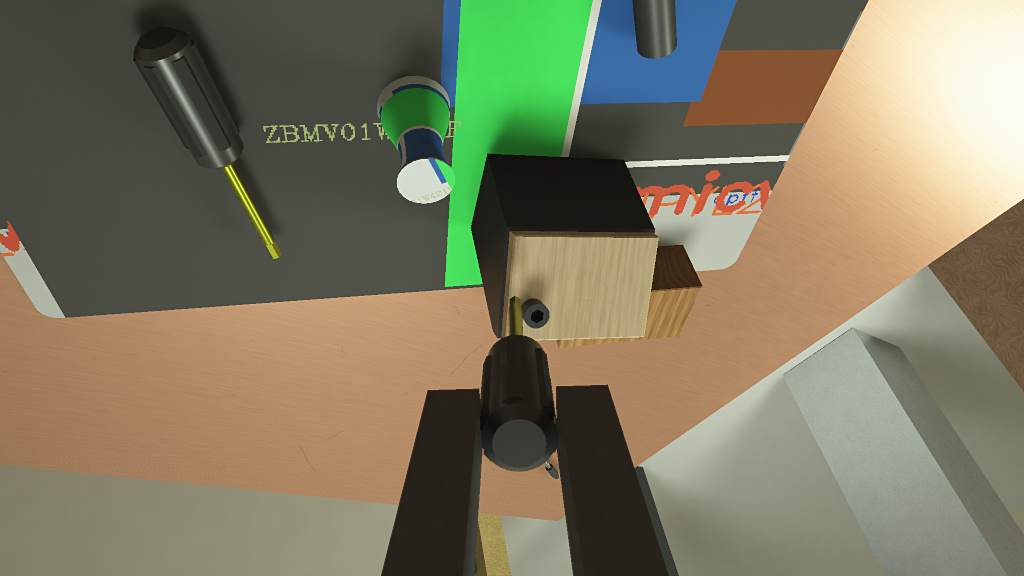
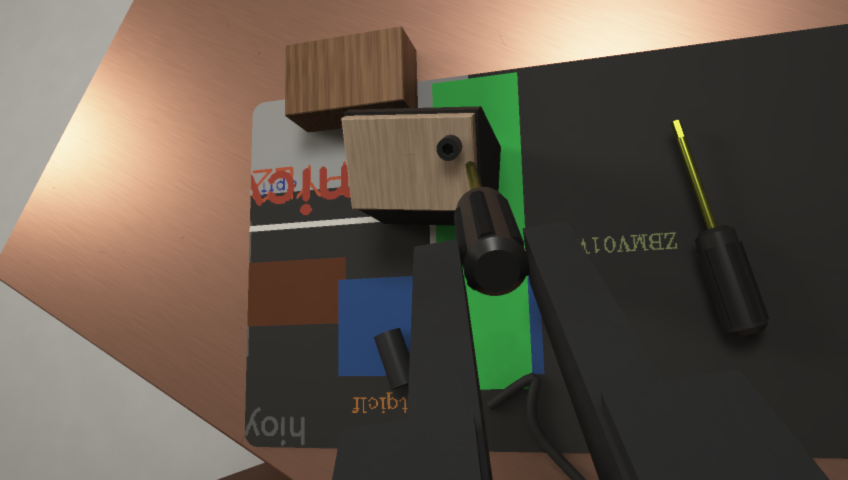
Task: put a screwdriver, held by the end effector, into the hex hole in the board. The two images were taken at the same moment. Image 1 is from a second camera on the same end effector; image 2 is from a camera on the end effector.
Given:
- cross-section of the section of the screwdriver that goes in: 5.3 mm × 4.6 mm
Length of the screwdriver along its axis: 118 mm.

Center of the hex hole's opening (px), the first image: [537, 316]
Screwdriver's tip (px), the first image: [514, 301]
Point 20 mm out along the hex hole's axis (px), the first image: [552, 334]
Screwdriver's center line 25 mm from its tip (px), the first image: [515, 321]
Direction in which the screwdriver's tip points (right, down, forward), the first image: [0.00, -0.29, 0.96]
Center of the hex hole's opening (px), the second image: [447, 149]
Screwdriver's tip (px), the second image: [470, 165]
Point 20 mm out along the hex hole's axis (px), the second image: [437, 160]
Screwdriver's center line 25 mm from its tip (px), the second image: [474, 181]
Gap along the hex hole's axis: 1.8 mm
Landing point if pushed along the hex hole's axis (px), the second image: [471, 164]
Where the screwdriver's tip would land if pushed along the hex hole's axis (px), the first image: [513, 300]
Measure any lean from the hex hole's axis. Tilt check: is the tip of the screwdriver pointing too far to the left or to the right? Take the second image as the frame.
left
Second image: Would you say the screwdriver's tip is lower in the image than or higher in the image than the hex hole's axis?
Lower
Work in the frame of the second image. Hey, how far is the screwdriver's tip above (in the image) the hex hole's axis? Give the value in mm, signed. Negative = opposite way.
-6.7
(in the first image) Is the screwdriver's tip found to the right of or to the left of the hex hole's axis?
Left
